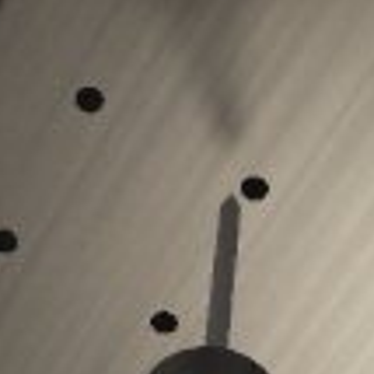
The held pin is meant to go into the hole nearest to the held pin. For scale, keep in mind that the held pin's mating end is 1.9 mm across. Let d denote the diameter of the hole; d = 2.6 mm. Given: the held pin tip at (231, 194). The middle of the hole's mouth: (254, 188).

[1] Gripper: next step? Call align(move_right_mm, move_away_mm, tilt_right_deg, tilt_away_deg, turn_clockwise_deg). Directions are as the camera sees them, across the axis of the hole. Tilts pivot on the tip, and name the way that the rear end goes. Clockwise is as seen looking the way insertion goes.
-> align(2.0, 1.4, 0, 0, 0)
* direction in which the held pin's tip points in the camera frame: [0.01, -0.54, 0.84]
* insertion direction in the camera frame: [0.01, -0.54, 0.84]
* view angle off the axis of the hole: 28°
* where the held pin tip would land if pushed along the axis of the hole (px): (234, 172)
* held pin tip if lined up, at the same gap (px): (252, 210)
